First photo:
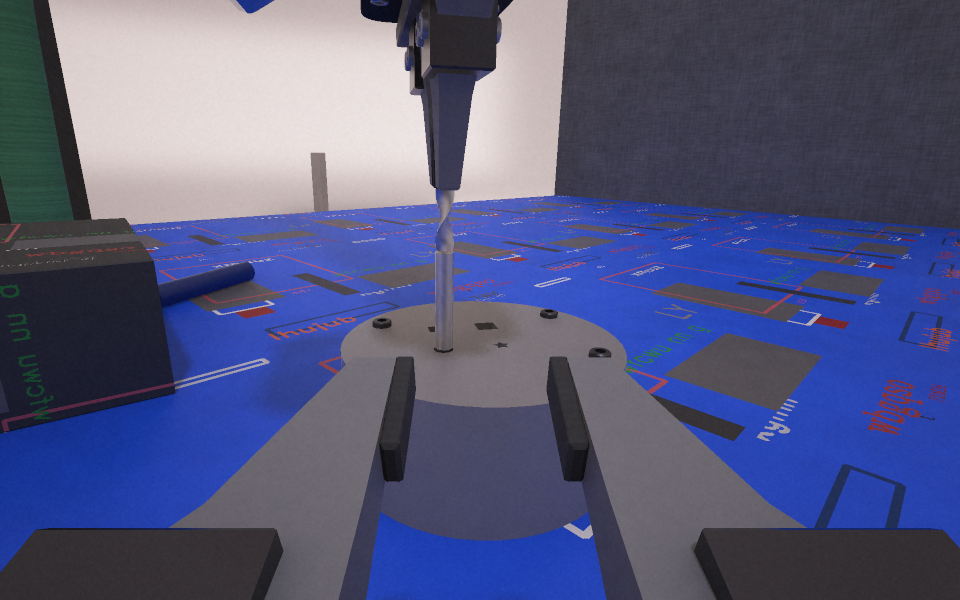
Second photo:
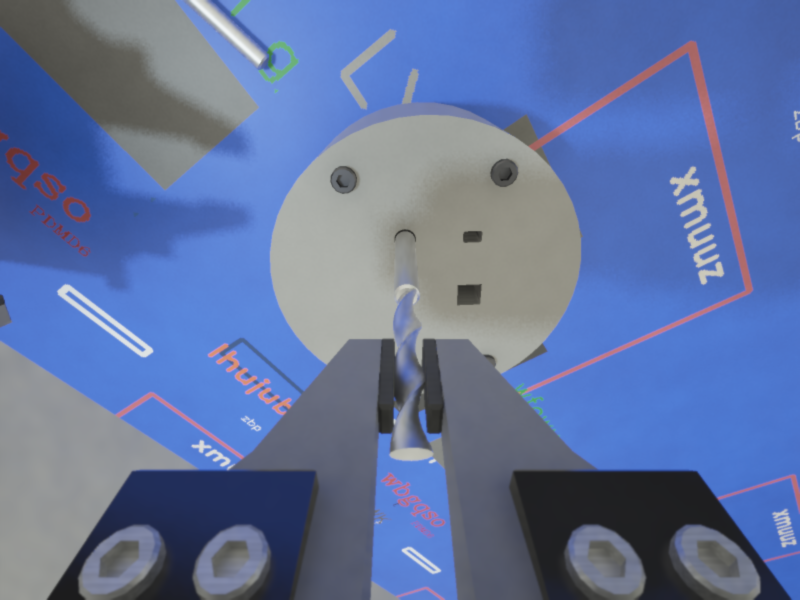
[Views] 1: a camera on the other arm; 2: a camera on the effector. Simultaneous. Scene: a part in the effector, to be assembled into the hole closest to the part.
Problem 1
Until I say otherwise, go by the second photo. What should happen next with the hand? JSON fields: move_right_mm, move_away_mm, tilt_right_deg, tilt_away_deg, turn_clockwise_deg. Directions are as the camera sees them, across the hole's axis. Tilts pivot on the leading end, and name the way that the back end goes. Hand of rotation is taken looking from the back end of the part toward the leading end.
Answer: {"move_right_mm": 0.0, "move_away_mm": -0.1, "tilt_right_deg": 0, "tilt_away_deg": 0, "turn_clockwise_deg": 0}
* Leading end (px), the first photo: (443, 348)
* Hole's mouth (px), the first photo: (443, 349)
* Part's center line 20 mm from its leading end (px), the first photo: (444, 283)
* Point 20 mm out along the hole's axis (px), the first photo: (444, 283)
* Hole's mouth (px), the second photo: (405, 239)
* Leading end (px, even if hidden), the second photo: (405, 240)
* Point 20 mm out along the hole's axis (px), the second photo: (406, 274)
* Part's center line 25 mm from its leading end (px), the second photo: (406, 286)
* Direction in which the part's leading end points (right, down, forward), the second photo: [0.00, -0.52, 0.85]
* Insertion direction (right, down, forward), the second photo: [0.00, -0.52, 0.85]
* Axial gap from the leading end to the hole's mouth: 0.1 mm
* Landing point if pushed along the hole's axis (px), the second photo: (405, 239)
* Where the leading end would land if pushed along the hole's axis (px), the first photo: (443, 349)
